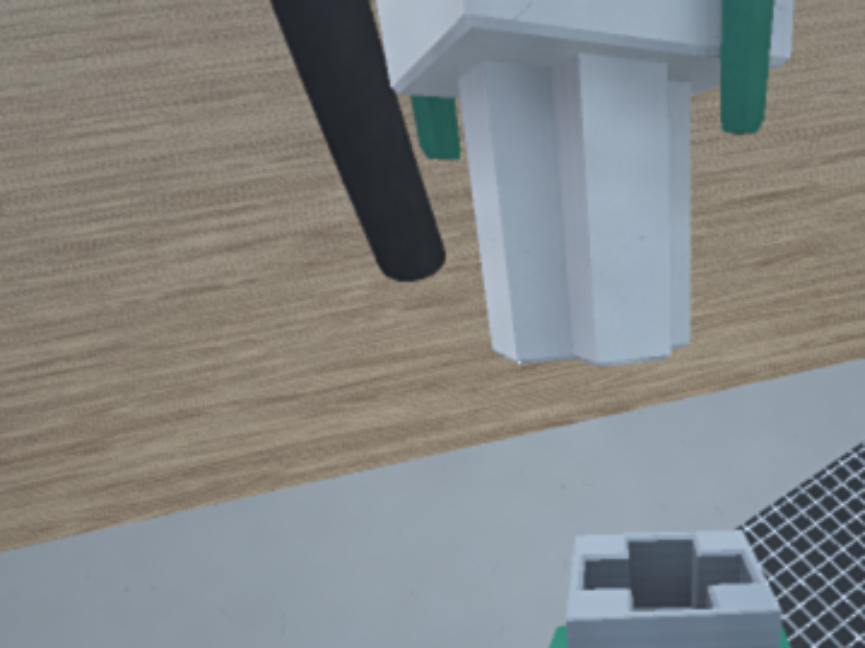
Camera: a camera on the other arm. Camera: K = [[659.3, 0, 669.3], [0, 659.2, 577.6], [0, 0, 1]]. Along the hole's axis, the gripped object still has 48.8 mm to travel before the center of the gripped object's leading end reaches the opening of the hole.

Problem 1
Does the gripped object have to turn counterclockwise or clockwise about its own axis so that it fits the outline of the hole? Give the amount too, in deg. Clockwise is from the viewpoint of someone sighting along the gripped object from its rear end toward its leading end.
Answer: 25° clockwise
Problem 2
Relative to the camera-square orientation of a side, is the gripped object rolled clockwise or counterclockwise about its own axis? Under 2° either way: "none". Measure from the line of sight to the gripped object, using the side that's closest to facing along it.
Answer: counterclockwise
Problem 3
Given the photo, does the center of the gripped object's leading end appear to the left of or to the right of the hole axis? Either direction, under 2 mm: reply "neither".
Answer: left
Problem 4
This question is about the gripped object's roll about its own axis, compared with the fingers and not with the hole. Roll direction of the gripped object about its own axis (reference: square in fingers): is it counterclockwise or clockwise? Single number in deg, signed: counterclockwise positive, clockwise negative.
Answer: -29
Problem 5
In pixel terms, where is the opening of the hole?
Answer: (666, 568)
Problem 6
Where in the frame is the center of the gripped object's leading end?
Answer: (593, 350)
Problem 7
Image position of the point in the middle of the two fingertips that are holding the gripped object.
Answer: (573, 147)
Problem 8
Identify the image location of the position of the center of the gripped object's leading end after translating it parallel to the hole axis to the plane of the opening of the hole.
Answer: (603, 568)
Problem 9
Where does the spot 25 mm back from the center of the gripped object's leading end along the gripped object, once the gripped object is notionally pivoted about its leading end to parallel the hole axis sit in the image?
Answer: (586, 209)
